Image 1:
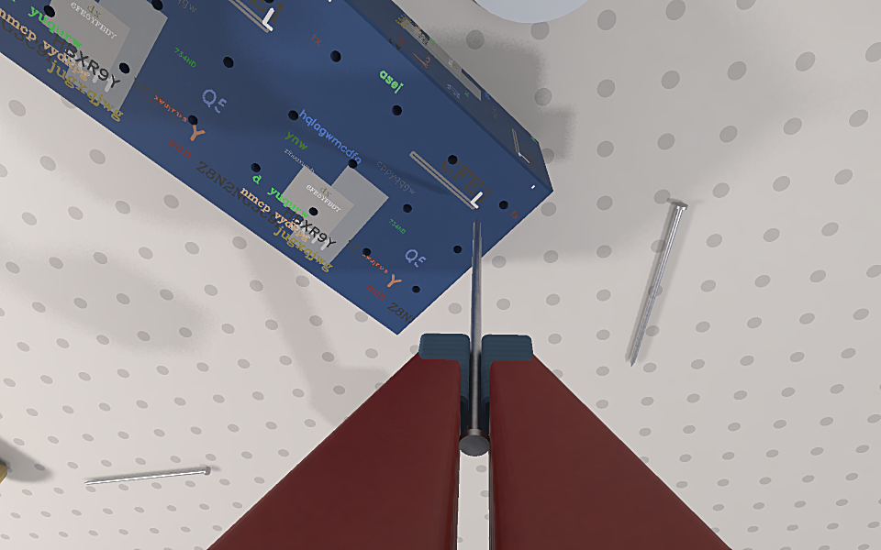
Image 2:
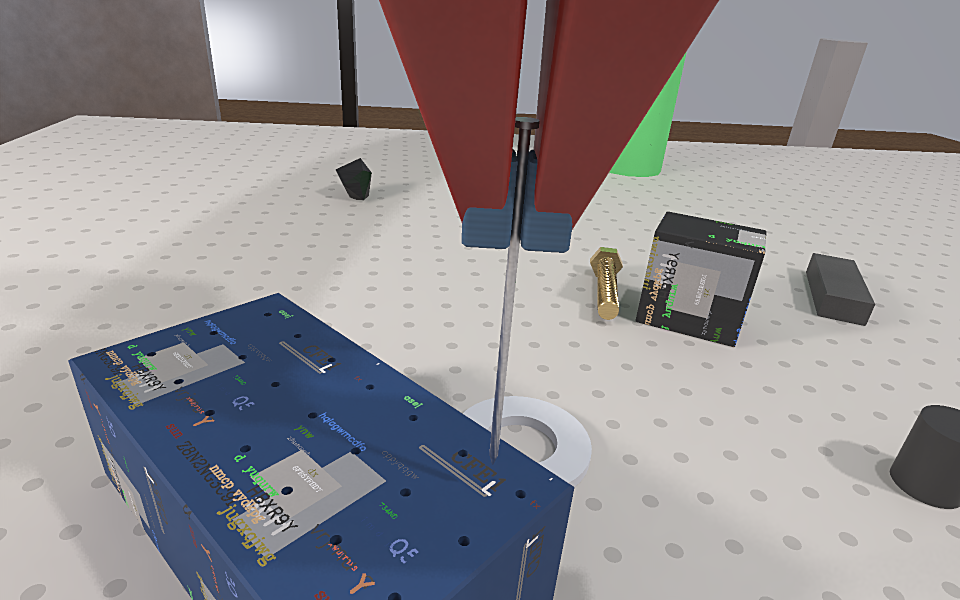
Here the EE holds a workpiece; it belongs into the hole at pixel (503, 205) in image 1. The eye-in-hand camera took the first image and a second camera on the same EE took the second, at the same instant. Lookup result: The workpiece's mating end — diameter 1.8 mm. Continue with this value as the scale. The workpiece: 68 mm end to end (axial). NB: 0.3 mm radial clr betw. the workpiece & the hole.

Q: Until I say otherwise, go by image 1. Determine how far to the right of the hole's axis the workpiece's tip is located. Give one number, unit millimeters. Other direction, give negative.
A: -6.5
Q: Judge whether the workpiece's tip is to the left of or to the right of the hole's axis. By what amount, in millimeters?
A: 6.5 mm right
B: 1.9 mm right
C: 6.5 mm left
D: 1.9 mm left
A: C
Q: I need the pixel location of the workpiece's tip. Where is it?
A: (477, 219)
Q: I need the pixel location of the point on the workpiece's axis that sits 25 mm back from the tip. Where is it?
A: (476, 273)
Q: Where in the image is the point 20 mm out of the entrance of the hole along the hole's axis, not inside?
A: (507, 242)
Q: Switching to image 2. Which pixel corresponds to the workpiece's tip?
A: (492, 464)
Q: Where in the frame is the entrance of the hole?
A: (520, 494)
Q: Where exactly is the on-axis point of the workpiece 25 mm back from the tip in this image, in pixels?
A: (502, 362)
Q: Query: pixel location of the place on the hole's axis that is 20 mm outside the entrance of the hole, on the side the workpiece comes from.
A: (530, 419)
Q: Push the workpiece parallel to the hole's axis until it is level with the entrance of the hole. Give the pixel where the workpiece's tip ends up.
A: (489, 493)
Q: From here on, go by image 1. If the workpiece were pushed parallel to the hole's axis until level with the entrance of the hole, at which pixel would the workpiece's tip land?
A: (477, 205)
